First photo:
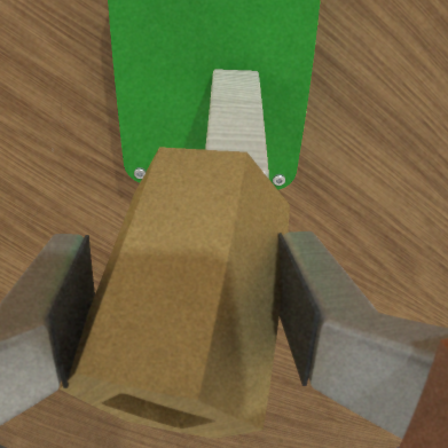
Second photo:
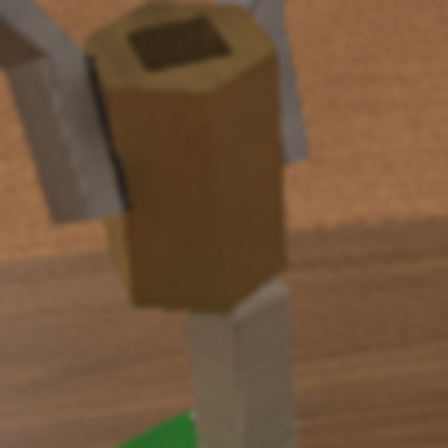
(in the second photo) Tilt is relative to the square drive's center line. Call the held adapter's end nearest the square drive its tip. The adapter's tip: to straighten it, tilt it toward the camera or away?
Toward, by 11°.
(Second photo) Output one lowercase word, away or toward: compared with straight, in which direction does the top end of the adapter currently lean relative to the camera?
toward
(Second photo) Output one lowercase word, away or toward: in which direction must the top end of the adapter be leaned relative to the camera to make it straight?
away
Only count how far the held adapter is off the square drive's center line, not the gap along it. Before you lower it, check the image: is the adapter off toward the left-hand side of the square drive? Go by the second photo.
Yes
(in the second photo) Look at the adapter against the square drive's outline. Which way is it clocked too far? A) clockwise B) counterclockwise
A
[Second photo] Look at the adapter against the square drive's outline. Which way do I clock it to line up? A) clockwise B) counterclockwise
B
